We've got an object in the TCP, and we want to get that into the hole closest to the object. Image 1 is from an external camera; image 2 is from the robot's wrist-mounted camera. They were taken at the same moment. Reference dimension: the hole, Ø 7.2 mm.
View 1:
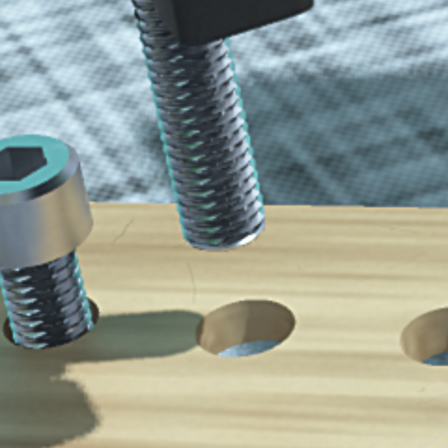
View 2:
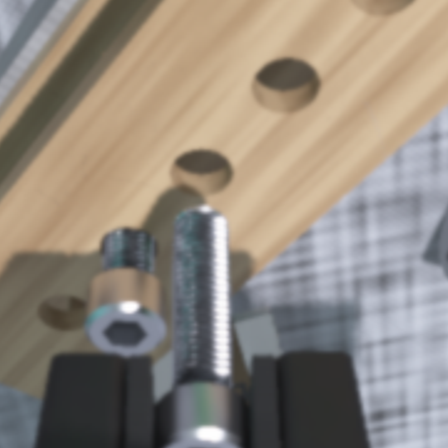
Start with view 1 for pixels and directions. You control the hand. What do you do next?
It's lined up and straight, so guide it straight in.

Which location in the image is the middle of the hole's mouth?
(244, 327)

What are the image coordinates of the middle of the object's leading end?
(224, 230)

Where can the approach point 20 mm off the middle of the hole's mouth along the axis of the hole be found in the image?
(193, 82)

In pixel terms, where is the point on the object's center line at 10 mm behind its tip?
(198, 106)

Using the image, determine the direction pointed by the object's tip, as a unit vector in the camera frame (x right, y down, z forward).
[0.23, 0.89, 0.40]

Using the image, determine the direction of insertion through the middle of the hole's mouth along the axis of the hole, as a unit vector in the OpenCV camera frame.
[0.23, 0.89, 0.40]

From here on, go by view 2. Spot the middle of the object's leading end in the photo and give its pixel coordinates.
(201, 224)

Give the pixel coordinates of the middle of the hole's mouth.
(201, 173)

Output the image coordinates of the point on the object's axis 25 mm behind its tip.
(202, 411)

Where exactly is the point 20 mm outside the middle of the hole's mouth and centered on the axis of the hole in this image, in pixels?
(202, 308)

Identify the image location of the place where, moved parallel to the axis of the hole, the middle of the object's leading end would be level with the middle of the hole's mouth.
(200, 172)

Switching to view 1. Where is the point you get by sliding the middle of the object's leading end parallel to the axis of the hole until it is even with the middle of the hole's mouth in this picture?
(245, 327)
